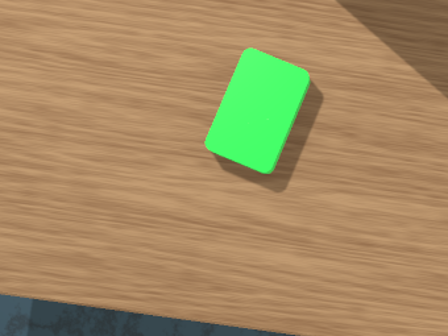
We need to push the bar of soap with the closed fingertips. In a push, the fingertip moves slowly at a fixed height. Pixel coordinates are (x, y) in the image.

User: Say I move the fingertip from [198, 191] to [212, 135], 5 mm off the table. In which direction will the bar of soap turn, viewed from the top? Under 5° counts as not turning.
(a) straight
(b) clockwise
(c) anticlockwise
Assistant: b

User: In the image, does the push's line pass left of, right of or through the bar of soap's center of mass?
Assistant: Left of it
